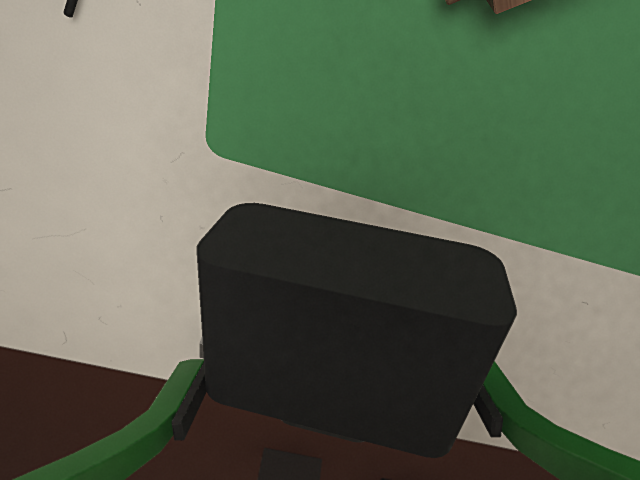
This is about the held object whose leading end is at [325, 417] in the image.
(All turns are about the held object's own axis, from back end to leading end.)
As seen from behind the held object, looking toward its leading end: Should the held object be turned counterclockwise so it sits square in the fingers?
Yes
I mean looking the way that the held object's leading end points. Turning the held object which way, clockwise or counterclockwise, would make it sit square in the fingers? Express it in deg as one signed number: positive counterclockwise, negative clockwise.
+11
